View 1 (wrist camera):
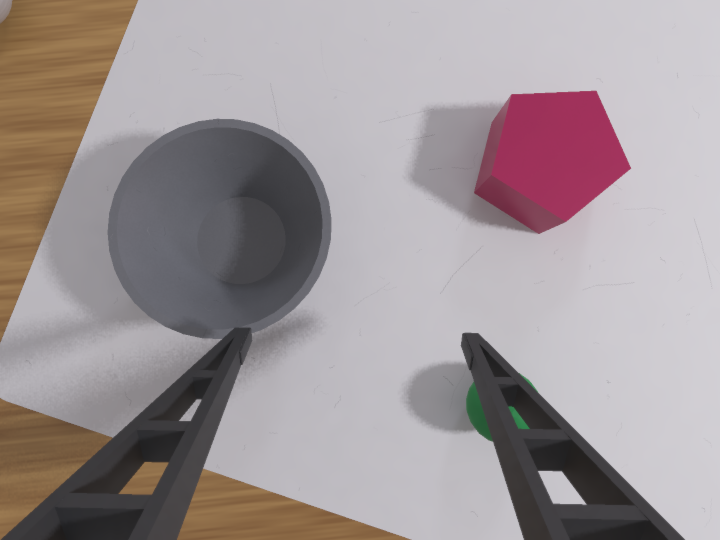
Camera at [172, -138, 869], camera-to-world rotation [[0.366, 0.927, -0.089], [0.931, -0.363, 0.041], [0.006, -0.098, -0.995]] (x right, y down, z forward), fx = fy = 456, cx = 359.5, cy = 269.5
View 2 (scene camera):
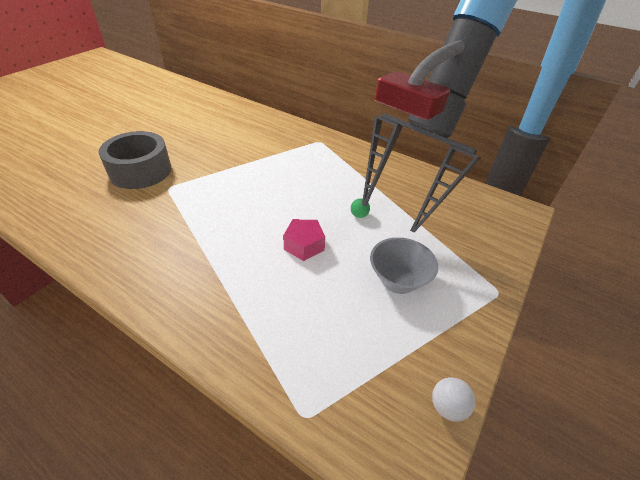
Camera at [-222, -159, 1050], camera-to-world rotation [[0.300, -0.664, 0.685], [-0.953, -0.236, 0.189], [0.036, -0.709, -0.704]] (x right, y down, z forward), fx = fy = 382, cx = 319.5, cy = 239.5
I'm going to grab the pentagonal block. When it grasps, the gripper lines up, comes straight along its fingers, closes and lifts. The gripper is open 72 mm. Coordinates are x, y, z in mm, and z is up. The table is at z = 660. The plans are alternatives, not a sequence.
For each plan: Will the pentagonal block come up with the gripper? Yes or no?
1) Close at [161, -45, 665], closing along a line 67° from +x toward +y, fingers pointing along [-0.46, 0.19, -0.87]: No
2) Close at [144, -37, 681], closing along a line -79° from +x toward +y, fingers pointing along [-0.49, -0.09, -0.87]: Yes
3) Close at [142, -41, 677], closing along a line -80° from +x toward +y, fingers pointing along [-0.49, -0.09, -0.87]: Yes
